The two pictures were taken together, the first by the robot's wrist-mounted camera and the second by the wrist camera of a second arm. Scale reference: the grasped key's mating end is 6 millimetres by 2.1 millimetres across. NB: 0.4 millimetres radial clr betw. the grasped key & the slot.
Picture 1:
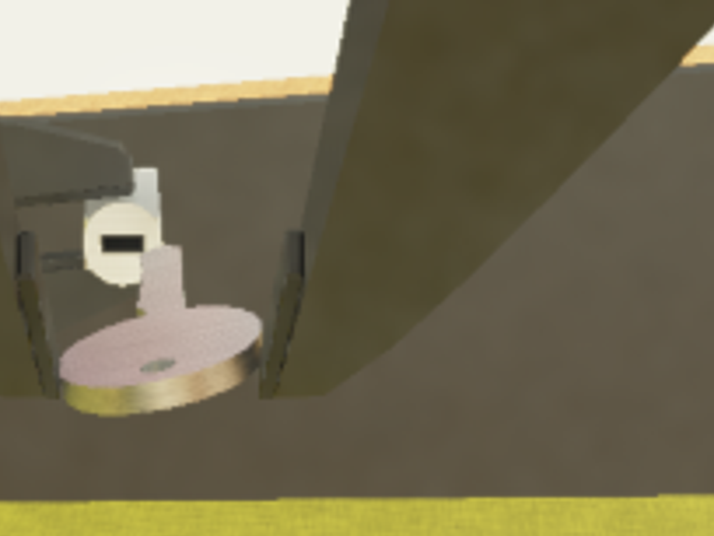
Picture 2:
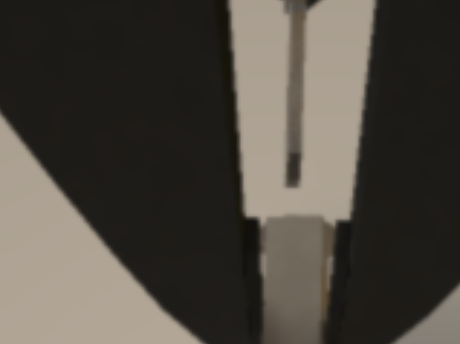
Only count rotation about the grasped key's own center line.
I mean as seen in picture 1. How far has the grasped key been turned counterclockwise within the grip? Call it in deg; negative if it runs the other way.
11
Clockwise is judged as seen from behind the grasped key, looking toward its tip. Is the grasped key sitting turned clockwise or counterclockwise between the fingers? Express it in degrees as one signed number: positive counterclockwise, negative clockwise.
11
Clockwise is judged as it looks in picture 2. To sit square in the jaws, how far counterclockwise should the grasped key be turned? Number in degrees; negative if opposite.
11
